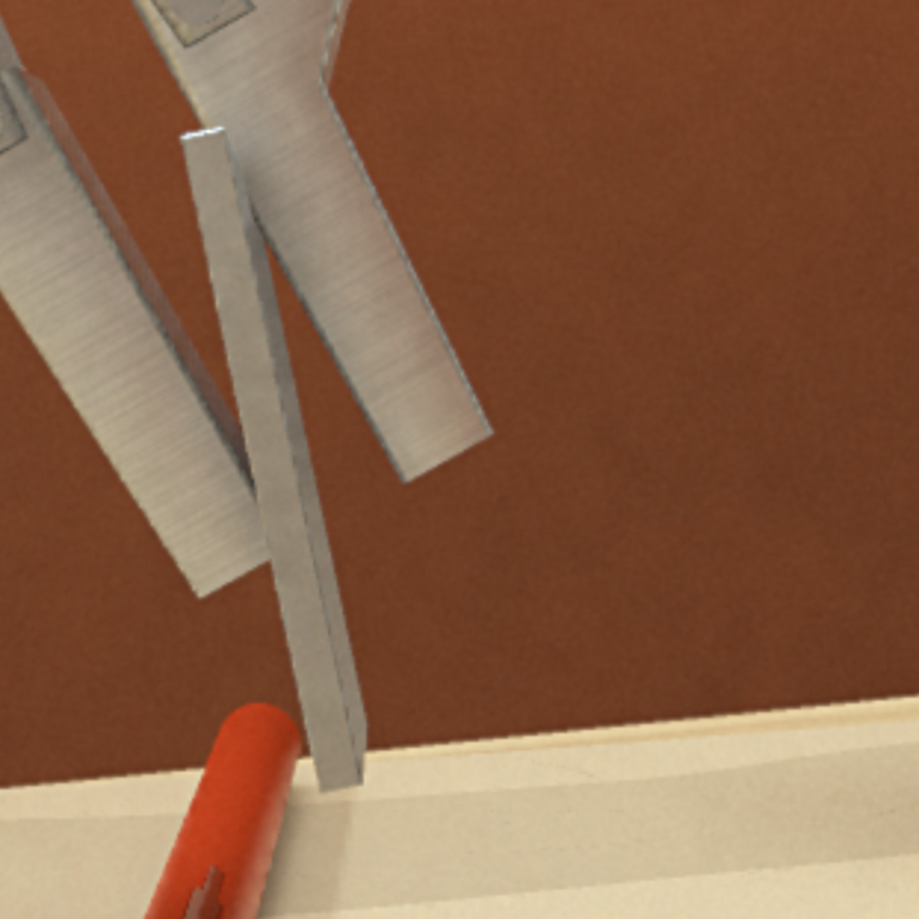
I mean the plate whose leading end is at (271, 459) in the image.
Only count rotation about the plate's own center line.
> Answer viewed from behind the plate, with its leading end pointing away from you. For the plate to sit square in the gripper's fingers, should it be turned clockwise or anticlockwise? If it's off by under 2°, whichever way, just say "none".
clockwise
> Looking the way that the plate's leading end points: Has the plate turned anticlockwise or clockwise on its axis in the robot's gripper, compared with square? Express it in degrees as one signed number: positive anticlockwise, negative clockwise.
17
